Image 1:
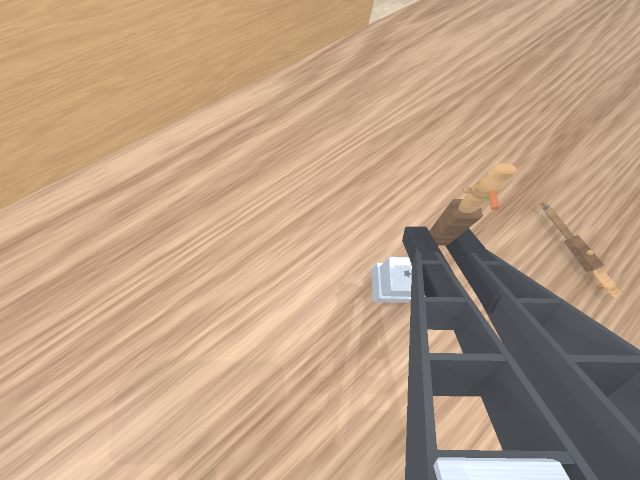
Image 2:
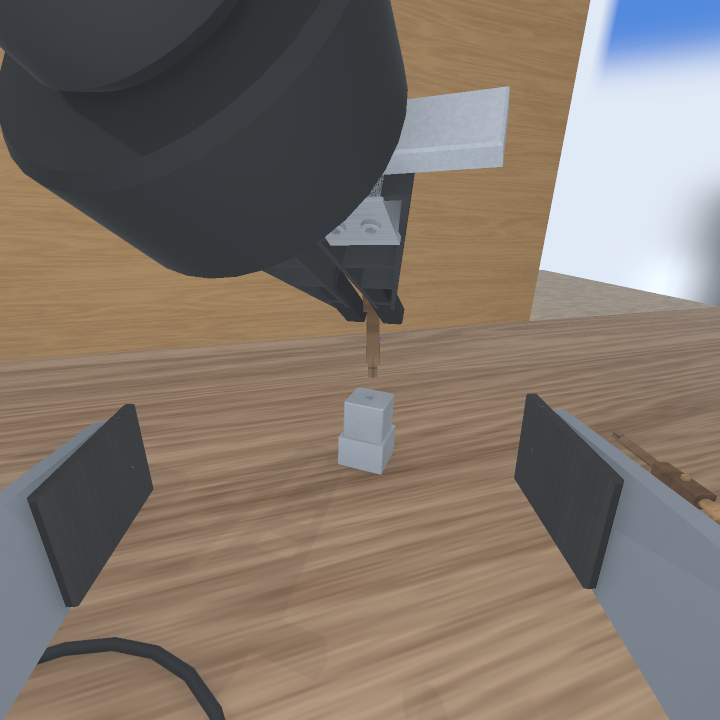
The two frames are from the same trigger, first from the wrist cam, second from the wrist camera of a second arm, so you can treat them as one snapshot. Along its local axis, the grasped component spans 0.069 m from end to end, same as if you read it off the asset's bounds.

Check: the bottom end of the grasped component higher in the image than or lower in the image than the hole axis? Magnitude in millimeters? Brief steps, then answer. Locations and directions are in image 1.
Tip at (413, 263), hole at (407, 273)
Gap along the axis ≈ 8.6 mm
Pushed straight in, it lands at (406, 268)
Its miss has a component of 5.5 px toward the top of the picture
Scale that way ≈ 1.99 px/mm
Offset = 5.5 / 1.99 = 2.8 mm
So: Higher, 2.8 mm
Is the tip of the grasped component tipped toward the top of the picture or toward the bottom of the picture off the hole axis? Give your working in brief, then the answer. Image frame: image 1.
Tip at (413, 263)
50 mm back along its center line: (467, 208)
If it were straight, that would be at (480, 217)
The difference has a component of 9.0 px toward the top of the picture
At about 3.09 px/mm, that's 9.0 / 3.09 = 2.9 mm
Its back end leans asin(2.9 / 50) = 3° that way, so its tip points toward the bottom of the picture
So: Down
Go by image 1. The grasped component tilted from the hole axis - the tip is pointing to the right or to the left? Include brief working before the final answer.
Tip at (413, 263)
50 mm back along its center line: (467, 208)
If it were straight, that would be at (480, 217)
The difference has a component of 11.1 px to the left
At about 3.21 px/mm, that's 11.1 / 3.21 = 3.5 mm
Its back end leans asin(3.5 / 50) = 4° that way, so its tip points to the right
So: Right
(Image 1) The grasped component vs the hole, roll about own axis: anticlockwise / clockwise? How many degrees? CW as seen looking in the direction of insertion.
Hard to tell from this view: probably between 7° clockwise and 23° anticlockwise. I'd look again from closer, or from another side.
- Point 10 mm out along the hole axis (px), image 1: (415, 268)
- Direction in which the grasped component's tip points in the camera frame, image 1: [-0.01, 0.41, 0.91]
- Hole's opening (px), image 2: (369, 397)
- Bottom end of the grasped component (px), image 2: (372, 376)
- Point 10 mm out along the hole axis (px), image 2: (370, 376)
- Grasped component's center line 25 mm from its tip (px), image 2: (373, 318)
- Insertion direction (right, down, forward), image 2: [-0.03, 0.93, 0.36]
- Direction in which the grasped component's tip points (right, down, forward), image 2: [0.01, 0.96, 0.28]
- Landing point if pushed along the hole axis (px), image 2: (371, 395)
